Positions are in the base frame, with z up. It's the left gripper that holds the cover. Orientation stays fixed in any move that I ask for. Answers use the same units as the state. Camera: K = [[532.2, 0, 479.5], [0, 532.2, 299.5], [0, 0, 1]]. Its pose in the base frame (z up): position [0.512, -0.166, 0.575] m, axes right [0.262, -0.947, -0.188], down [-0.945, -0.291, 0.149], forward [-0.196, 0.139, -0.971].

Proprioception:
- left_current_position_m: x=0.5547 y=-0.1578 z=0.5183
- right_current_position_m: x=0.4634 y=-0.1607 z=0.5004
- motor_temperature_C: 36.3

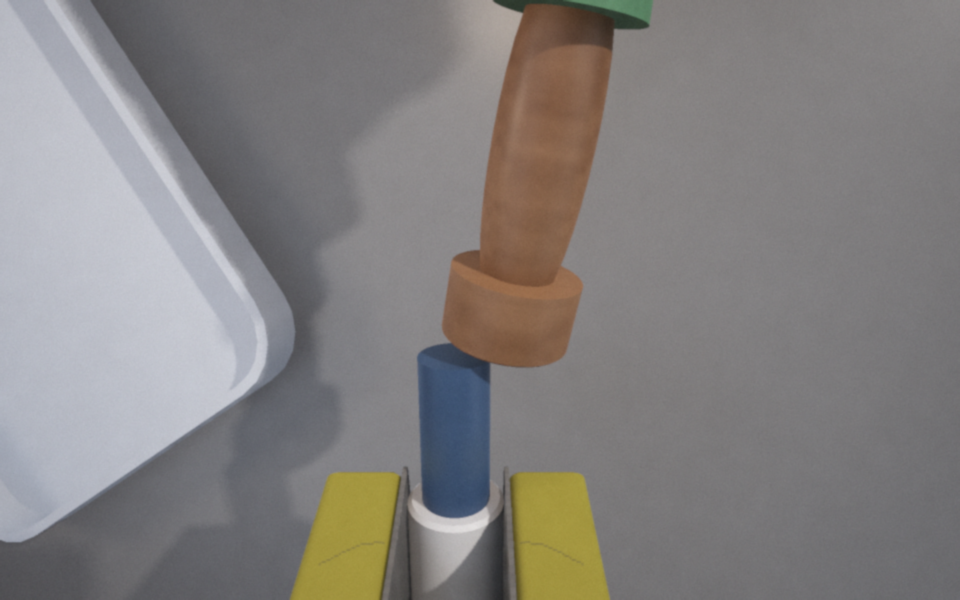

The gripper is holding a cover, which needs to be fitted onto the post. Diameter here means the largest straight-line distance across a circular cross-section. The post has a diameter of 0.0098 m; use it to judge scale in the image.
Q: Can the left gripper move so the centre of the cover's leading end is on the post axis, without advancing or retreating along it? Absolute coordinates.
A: x=0.5528 y=-0.1518 z=0.5213
